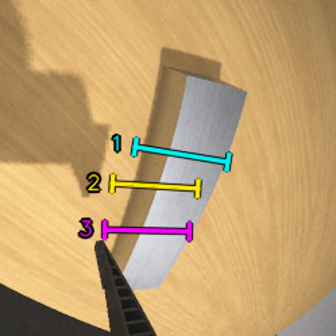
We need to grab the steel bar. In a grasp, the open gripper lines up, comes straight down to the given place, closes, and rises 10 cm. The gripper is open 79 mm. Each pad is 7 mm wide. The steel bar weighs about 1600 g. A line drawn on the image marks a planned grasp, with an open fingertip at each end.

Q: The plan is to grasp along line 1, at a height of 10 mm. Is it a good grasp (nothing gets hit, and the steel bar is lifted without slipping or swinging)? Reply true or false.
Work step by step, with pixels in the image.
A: Open fingertips: [135, 146] and [227, 162]
Way in: clear.
The fingers overlap it by 17 mm from their tips.
Width at the pads: 44 mm
Once gripped, the pads press on it head-on.
Weight: about 1600 g
Center of mass: [168, 203], 36 mm horizontally from the middle of where it's gripped
That's more twist than the pads can resist.
Answer: false
